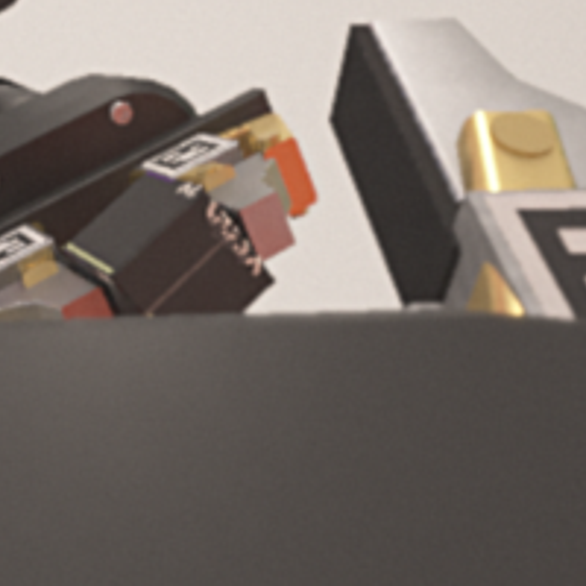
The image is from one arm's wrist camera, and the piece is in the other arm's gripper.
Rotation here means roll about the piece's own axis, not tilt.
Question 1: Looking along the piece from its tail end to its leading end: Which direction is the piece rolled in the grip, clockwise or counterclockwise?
Clockwise
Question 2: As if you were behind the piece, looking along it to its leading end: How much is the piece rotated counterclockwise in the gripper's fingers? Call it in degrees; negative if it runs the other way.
-16
